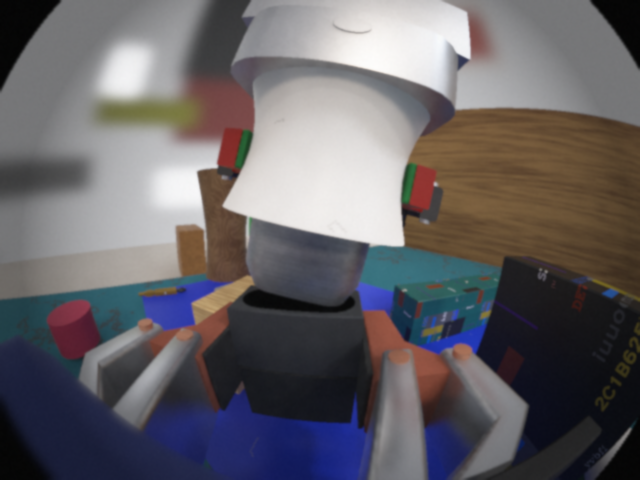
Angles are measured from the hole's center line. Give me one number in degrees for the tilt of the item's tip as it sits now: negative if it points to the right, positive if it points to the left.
+12°

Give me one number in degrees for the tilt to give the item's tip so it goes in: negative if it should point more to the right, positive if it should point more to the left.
-12°

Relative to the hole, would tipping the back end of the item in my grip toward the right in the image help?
No

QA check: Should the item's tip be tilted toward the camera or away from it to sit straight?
The tip should be tilted 3° toward the camera.
